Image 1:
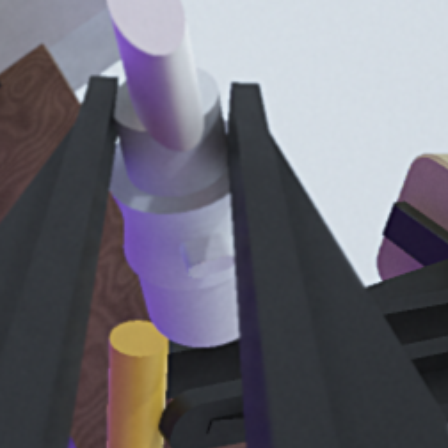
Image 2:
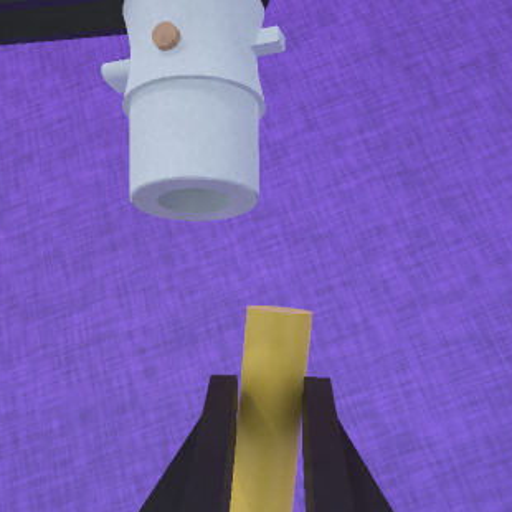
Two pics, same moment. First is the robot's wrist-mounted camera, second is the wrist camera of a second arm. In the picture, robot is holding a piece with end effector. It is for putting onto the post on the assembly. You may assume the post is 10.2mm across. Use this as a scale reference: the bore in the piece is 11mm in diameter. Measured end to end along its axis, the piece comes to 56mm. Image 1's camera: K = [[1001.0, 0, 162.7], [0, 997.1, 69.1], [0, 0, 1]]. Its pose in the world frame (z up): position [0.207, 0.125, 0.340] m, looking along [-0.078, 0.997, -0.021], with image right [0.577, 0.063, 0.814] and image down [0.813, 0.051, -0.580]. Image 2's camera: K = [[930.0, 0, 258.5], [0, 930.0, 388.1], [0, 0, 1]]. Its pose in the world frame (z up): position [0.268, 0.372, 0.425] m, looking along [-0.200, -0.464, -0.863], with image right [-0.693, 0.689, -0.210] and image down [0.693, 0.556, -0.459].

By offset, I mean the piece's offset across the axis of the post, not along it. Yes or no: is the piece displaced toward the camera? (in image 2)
Yes
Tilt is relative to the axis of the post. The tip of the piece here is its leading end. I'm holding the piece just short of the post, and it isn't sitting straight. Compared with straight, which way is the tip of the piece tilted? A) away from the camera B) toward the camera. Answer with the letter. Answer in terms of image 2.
B
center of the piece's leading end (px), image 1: [207, 299]
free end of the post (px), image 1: [139, 338]
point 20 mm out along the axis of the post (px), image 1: [142, 237]
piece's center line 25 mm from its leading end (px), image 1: [182, 184]
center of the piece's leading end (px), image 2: [194, 201]
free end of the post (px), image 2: [280, 309]
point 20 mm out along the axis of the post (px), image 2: [292, 177]
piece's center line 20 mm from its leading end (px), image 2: [194, 73]
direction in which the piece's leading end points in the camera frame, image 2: [0.01, 0.99, -0.14]
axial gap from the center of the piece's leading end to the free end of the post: 15 mm
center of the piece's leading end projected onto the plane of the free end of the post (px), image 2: [186, 303]
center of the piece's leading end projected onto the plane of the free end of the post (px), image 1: [202, 377]
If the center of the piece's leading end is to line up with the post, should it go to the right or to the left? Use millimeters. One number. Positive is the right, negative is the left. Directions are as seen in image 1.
-11
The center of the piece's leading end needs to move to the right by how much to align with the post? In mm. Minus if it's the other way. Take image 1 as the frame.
-11
